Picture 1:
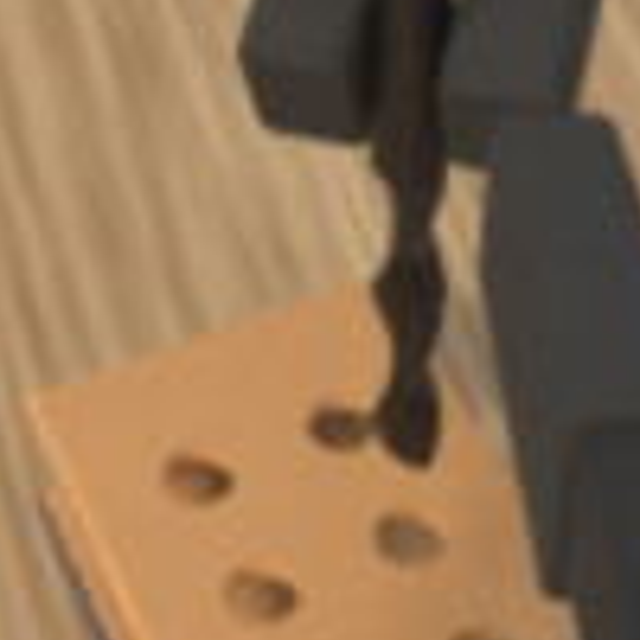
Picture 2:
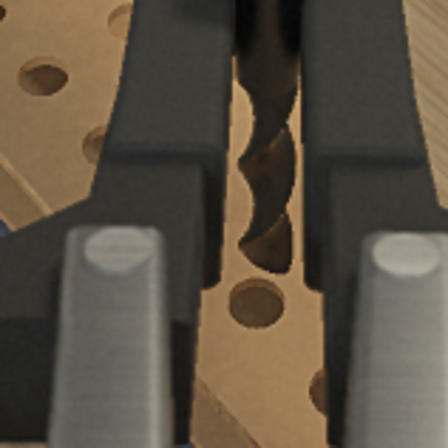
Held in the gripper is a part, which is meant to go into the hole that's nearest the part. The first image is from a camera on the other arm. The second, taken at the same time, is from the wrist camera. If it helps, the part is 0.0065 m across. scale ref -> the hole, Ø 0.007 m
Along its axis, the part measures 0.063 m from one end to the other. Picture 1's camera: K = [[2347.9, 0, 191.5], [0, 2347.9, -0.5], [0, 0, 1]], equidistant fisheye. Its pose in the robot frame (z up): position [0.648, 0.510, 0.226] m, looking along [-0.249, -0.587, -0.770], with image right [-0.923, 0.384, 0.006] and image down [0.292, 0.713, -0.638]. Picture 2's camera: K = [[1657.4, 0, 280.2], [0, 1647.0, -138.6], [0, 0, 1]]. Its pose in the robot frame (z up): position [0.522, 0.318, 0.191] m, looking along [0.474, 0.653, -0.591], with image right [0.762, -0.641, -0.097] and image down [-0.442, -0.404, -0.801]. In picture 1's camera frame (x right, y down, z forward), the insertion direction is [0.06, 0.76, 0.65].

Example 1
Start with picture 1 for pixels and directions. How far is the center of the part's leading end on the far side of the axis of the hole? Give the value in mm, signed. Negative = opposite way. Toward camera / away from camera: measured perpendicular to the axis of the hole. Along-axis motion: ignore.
1.3
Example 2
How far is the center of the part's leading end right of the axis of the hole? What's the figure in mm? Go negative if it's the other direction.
-0.6
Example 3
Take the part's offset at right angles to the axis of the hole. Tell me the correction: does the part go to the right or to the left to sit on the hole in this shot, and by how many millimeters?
To the right, 0.6 millimeters
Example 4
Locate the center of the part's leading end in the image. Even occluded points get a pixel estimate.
(404, 448)
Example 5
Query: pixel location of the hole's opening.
(410, 536)
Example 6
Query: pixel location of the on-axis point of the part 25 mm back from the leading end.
(408, 254)
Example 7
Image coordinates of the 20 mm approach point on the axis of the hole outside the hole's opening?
(412, 400)
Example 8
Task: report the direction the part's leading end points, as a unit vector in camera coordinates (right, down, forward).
[0.05, 0.77, 0.64]
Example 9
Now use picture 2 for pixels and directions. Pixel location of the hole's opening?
(256, 302)
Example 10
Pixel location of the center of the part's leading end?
(265, 258)
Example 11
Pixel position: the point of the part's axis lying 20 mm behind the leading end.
(266, 160)
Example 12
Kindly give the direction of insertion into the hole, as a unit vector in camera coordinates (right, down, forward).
[-0.02, 0.71, 0.70]
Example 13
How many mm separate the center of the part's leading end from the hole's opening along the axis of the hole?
11.6 mm
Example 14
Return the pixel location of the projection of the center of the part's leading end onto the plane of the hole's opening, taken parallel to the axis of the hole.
(264, 311)
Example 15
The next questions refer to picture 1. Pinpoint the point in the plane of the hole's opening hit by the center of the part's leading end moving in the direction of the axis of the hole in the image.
(404, 525)
